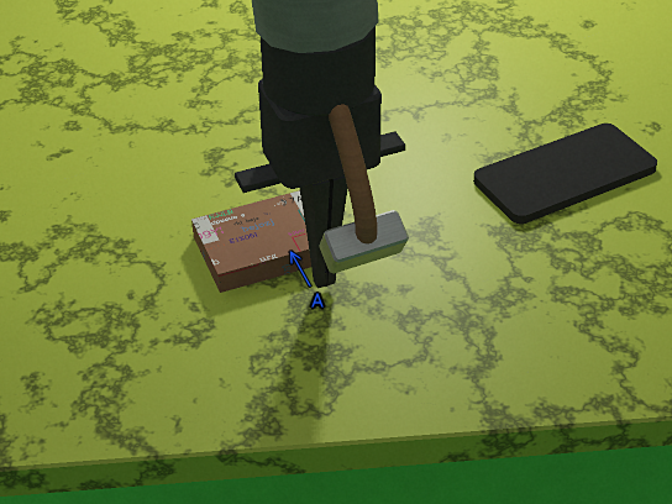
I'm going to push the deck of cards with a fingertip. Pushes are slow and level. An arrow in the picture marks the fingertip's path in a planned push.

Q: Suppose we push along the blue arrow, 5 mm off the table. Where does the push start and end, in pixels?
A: From (310, 285) to (291, 252)

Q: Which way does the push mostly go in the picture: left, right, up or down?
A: up

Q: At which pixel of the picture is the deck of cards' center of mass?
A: (264, 239)

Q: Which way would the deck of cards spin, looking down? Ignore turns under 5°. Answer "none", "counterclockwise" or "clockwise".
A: counterclockwise
